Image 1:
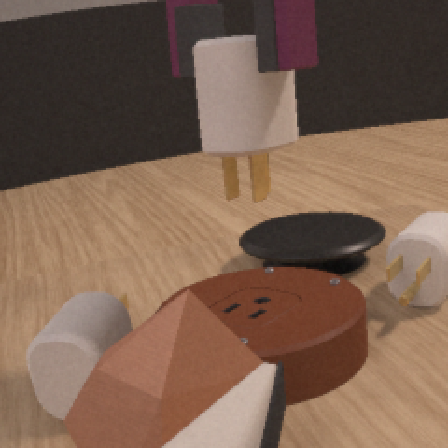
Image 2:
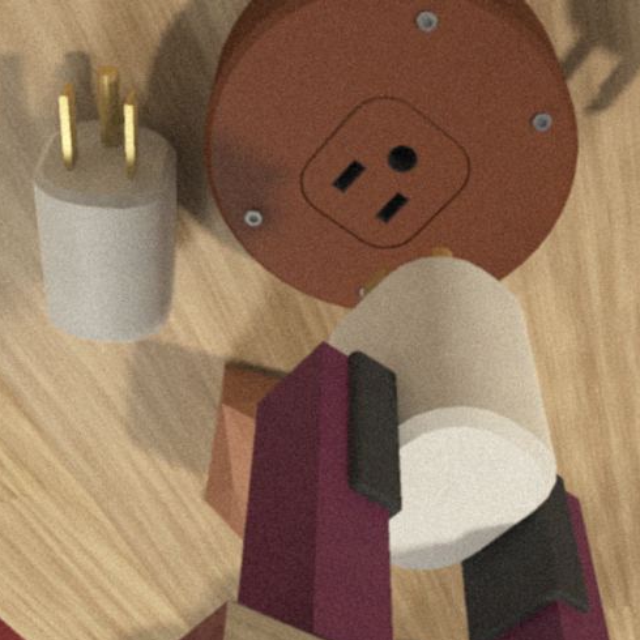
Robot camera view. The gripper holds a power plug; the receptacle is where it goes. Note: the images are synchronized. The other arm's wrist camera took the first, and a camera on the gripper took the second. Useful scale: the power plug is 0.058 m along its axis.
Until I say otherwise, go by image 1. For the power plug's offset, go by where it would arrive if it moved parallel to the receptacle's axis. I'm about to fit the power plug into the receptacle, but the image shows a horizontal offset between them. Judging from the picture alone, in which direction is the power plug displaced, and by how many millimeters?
Right, 5.3 mm.
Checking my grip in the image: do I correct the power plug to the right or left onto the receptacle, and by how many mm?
Left, 5.3 mm
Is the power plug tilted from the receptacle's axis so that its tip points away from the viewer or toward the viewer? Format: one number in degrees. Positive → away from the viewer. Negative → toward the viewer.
-1
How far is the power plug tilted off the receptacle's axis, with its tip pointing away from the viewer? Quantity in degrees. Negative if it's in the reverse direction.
-1
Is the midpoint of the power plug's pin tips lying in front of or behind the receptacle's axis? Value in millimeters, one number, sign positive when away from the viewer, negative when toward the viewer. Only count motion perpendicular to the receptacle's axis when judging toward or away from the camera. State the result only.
2.9
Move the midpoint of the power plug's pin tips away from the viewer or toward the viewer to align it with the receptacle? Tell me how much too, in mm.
Toward, 2.9 mm
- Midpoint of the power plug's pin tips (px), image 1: (255,196)
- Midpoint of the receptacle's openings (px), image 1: (252,305)
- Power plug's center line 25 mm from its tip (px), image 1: (249,128)
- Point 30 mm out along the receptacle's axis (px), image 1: (244,230)
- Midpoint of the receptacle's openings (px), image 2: (385,177)
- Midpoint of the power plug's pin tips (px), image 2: (419,276)
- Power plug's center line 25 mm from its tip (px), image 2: (426,360)
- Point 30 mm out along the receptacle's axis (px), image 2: (389,253)
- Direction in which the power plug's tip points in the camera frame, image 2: [-0.08, -0.68, 0.73]
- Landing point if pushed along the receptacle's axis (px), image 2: (409,165)
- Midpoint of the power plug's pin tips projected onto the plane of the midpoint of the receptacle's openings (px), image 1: (265,301)
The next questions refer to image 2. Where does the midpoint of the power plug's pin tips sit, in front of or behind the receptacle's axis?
In front
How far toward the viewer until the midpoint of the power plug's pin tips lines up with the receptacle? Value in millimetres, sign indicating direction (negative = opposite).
-2.6
